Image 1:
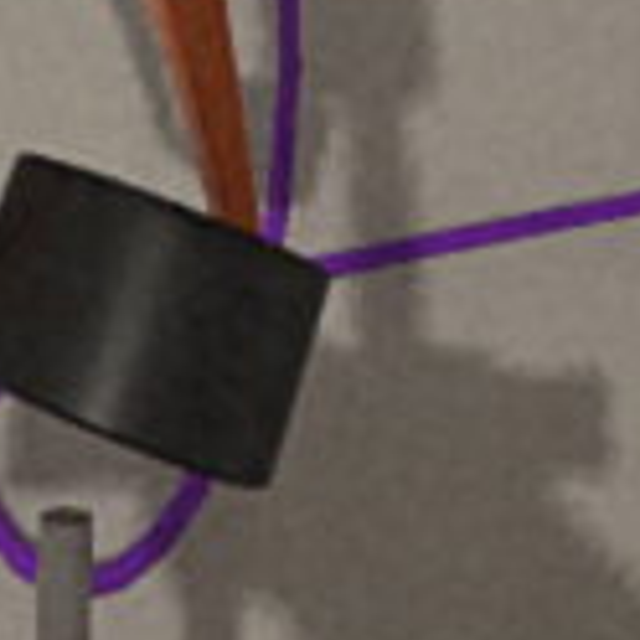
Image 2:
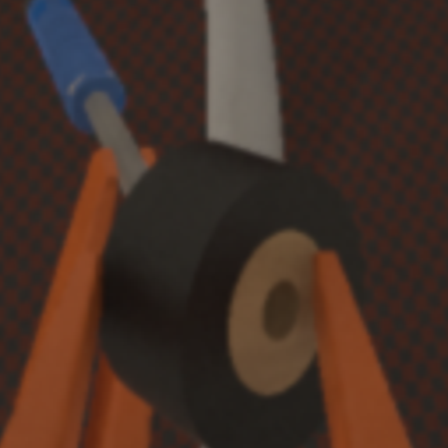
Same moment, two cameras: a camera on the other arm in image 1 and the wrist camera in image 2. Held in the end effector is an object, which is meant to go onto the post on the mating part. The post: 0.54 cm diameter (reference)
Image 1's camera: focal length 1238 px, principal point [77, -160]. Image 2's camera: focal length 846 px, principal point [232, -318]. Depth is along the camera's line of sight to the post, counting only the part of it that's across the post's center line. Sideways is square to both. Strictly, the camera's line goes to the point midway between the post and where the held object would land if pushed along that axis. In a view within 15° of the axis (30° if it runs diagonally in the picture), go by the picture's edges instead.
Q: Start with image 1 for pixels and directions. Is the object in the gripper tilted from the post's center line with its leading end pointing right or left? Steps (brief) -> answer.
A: Leading end at [101, 418]
20 mm back along its center line: [169, 220]
If it were straight, that would be at [106, 208]
The difference has a component of 64.4 px right
At about 9.81 px/mm, that's 64.4 / 9.81 = 6.6 mm
Its tail end leans asin(6.6 / 20) = 19° that way, so its leading end points left
Answer: left

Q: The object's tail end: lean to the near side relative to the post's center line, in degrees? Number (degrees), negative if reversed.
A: -11

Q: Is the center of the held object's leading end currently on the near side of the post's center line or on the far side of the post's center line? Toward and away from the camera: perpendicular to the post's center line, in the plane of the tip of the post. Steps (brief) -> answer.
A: Image 1: leading end at [101, 418], post at [66, 517]
Image 2: leading end at [188, 262], post at [154, 215]
Let g be the gap along the axis, d the offset away from image 1's camera, and s the offset to the right in image 1
s ≈ 3.1 mm
In image 1 it looks 8.6 mm out along the axis: 0.94 g + 0.33 d = 8.6
In image 2 it looks 8.2 mm out along the axis: 0.51 g - 0.7 d + 0.5 s = 8.2
Solving: g = 9.9 mm, d = -2.3 mm
Answer: near side
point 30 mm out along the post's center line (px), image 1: [76, 203]
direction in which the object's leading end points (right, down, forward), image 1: [-0.36, 0.88, -0.31]
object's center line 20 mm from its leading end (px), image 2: [278, 308]
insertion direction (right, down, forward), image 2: [-0.35, 0.08, 0.93]
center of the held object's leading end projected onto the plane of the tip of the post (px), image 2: [170, 228]
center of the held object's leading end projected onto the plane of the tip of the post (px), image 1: [98, 526]

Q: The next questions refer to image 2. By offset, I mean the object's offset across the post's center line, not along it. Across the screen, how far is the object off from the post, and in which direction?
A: 1.2 mm to the right

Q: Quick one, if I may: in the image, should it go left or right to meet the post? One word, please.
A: left

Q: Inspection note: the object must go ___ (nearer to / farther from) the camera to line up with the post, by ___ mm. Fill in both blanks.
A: Nearer to, 3.6 mm

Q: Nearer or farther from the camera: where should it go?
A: nearer
